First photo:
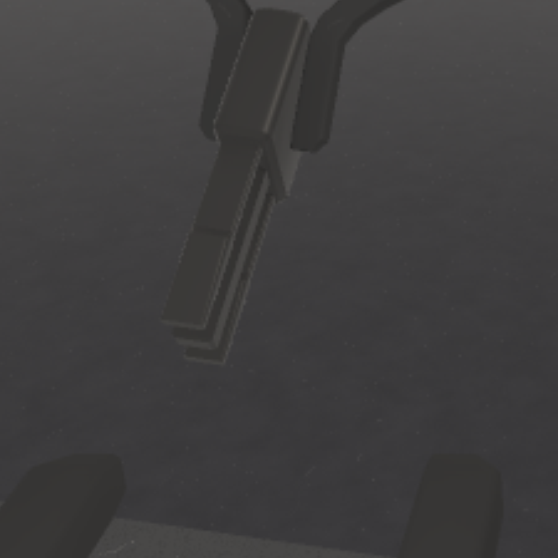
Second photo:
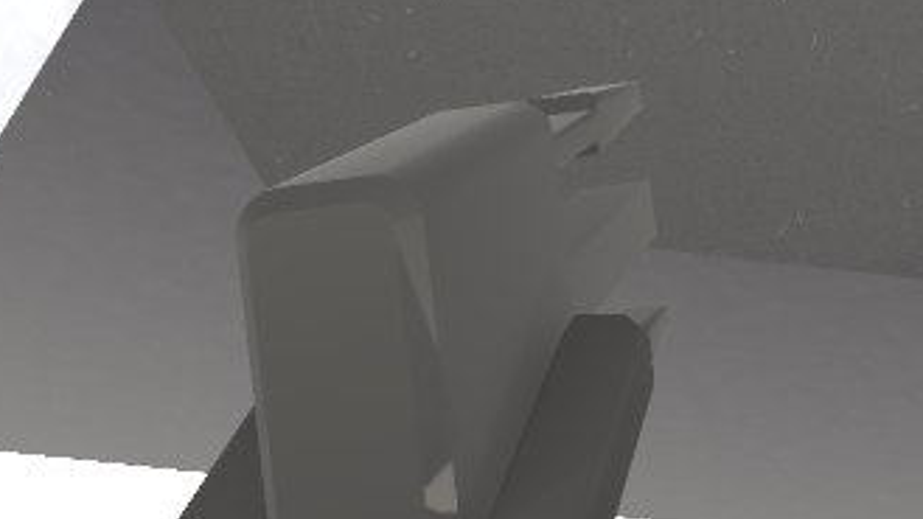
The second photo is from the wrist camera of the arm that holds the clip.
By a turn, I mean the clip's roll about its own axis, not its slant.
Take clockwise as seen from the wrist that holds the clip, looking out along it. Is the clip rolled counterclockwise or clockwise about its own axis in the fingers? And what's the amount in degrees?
Counterclockwise, 8°

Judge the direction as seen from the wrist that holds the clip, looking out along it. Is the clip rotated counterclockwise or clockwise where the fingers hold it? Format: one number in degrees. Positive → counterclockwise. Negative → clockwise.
8

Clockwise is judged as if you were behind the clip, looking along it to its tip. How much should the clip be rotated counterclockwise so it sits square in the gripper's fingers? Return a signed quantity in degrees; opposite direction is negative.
-8
